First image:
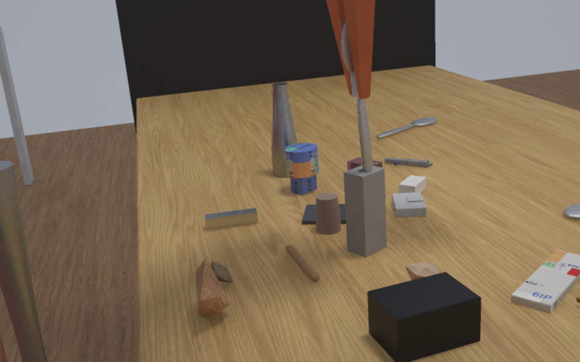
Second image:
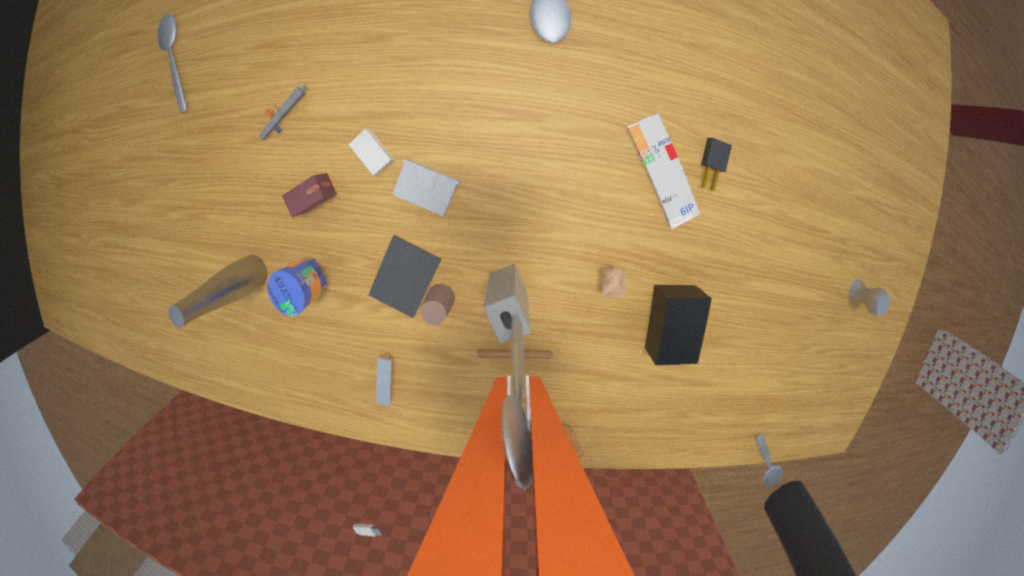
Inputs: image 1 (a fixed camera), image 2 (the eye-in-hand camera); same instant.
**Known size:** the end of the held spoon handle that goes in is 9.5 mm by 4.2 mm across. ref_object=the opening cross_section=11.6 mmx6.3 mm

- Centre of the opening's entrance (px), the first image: [364, 169]
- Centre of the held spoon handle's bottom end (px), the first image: [368, 171]
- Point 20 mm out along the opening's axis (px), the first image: [363, 144]
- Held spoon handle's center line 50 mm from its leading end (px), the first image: [361, 106]
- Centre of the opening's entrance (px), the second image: [507, 320]
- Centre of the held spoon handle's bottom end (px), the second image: [517, 319]
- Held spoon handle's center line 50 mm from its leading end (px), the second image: [517, 371]
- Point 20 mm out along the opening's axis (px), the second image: [506, 336]
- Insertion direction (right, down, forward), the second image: [-0.01, -0.34, 0.94]
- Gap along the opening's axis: 0.3 mm
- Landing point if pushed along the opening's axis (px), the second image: [517, 319]
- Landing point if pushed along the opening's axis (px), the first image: [368, 171]
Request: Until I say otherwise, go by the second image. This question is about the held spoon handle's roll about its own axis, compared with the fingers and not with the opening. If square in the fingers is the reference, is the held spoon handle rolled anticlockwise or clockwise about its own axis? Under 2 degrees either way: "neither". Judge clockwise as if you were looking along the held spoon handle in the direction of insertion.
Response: Anticlockwise
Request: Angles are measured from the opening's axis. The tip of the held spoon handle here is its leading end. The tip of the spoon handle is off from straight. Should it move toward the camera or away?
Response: away
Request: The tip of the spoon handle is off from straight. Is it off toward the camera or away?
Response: toward
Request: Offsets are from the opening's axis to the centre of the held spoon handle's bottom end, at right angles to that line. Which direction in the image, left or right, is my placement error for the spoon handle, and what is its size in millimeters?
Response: Right, 5.5 mm
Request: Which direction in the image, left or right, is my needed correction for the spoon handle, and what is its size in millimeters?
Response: Left, 5.5 mm
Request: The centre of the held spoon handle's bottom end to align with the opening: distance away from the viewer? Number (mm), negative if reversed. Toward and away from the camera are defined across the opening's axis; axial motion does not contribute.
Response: 0.8
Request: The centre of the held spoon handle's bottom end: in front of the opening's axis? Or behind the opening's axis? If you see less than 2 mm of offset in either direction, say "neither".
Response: neither
